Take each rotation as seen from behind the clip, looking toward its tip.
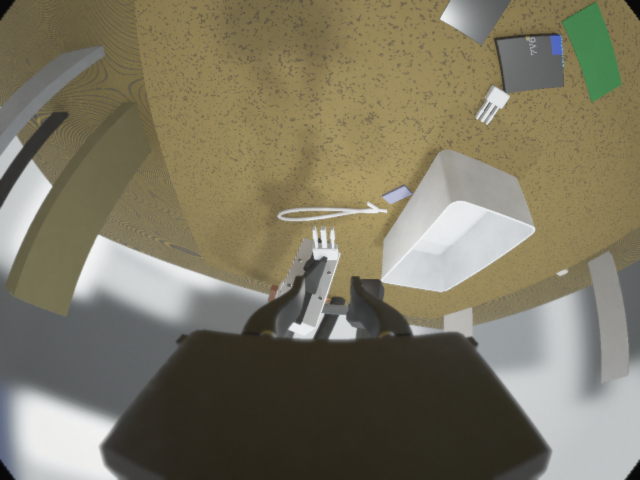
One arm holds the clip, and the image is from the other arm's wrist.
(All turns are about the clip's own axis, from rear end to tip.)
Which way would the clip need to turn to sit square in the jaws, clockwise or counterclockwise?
Counterclockwise
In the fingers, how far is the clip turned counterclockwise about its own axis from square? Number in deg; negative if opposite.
-13
